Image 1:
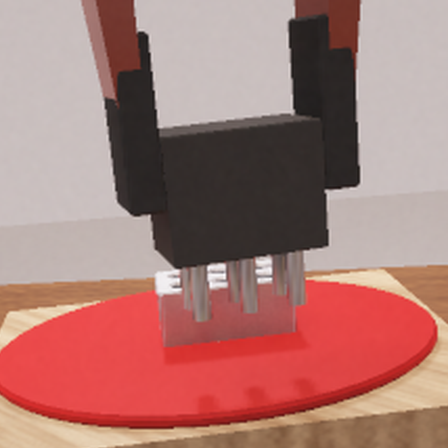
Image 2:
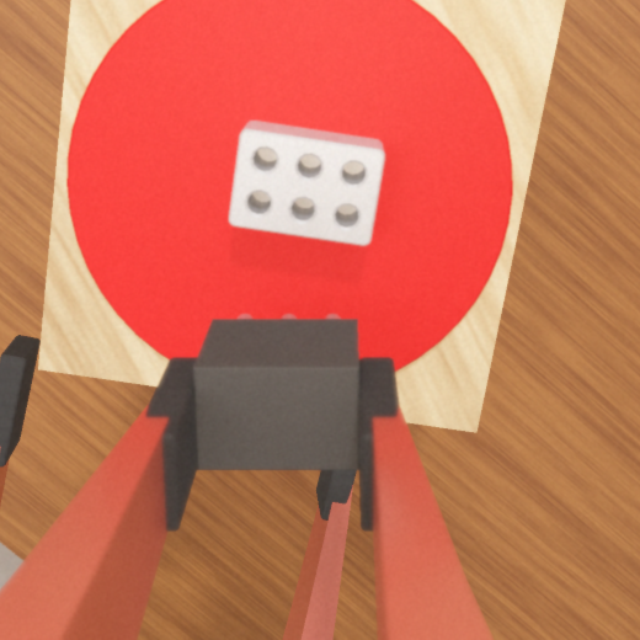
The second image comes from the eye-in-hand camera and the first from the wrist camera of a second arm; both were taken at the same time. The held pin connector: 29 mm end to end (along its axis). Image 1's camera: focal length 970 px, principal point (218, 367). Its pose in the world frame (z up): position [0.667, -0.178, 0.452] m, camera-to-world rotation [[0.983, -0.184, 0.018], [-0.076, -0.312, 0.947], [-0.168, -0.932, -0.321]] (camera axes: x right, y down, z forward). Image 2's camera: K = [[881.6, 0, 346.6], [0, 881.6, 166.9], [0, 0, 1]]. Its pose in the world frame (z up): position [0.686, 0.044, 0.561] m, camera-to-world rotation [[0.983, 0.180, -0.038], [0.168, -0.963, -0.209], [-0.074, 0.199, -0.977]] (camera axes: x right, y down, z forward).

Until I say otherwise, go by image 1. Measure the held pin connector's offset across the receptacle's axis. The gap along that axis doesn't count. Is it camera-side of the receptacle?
Yes.
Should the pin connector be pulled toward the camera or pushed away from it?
pushed
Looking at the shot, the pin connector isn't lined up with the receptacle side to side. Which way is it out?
Right
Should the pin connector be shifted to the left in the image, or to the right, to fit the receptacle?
It should be shifted to the left.
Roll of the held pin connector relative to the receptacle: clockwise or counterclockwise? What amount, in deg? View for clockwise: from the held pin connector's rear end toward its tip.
Counterclockwise, 8.9°
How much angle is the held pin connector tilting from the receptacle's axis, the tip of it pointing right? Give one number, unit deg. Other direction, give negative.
0.0
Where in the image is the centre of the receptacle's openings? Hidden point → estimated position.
(221, 275)
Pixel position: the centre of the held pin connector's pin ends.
(243, 305)
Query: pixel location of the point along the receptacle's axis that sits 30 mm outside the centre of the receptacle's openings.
(206, 116)
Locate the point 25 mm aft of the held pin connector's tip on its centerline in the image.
(230, 152)
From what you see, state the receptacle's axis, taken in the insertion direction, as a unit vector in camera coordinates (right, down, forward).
[0.09, 0.94, 0.32]
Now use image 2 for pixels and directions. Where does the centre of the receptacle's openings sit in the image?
(306, 188)
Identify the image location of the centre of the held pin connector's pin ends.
(289, 342)
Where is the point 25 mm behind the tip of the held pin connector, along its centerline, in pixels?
(279, 406)
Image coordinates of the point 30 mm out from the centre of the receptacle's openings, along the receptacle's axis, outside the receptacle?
(296, 237)
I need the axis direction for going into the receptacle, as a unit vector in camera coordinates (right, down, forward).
[0.00, -0.21, 0.98]
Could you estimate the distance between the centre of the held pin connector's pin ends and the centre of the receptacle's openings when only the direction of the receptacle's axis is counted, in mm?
1 mm
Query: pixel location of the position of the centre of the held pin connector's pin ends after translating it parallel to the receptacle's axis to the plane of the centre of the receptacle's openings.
(289, 339)
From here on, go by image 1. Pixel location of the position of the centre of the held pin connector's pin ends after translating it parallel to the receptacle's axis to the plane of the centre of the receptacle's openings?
(244, 312)
